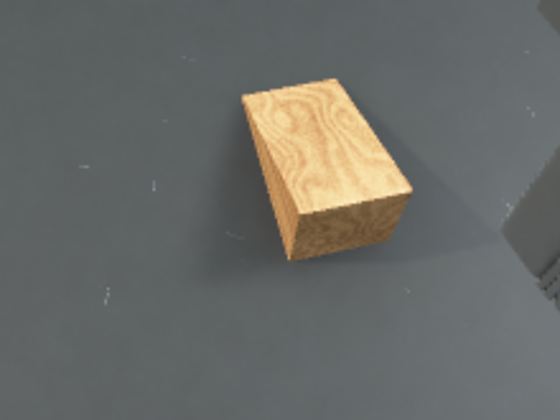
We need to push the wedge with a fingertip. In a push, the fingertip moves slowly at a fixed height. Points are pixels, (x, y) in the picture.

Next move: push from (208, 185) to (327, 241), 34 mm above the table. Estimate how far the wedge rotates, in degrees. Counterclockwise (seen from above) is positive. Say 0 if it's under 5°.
20

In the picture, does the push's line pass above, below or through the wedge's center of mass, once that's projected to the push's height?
Below it

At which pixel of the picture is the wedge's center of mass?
(325, 174)

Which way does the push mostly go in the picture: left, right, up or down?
right
